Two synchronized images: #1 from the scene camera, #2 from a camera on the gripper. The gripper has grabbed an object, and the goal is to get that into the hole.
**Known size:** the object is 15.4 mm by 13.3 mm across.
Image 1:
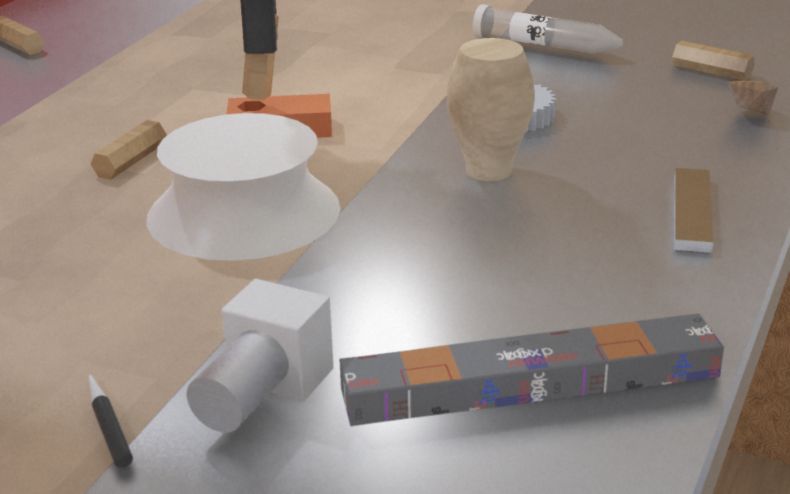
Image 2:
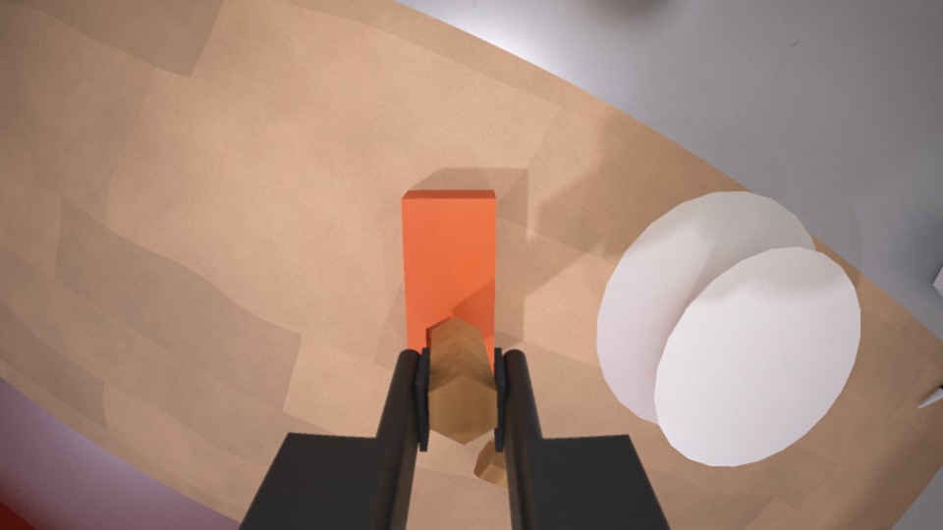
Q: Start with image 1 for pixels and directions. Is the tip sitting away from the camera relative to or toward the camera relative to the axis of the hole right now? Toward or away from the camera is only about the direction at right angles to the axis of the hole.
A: Toward
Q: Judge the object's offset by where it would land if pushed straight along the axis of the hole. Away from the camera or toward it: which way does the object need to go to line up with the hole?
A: away
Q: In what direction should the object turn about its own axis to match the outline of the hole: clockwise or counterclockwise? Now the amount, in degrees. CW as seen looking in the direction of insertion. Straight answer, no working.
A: 0°
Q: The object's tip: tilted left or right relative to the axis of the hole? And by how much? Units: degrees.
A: 9° left
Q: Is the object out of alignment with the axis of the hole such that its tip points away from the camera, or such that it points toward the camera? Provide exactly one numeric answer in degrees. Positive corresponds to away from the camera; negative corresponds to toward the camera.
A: +4
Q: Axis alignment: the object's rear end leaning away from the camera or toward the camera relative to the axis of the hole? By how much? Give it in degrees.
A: 4° toward
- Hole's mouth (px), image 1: (251, 106)
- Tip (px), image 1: (256, 93)
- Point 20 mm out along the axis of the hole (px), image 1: (248, 70)
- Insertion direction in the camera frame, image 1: [0.02, 0.87, 0.50]
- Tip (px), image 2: (456, 343)
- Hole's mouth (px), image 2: (449, 341)
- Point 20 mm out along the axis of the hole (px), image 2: (446, 375)
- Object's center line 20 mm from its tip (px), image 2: (458, 367)
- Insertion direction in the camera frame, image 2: [0.00, -0.31, 0.95]
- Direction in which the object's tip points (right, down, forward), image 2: [-0.06, -0.15, 0.99]
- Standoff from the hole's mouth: 0.77 cm
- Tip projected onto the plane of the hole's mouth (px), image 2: (457, 331)
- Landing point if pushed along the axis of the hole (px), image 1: (257, 107)
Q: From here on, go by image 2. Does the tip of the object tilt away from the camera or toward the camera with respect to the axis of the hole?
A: Away
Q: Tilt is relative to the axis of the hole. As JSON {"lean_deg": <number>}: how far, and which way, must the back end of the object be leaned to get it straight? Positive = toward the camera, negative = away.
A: {"lean_deg": -10}
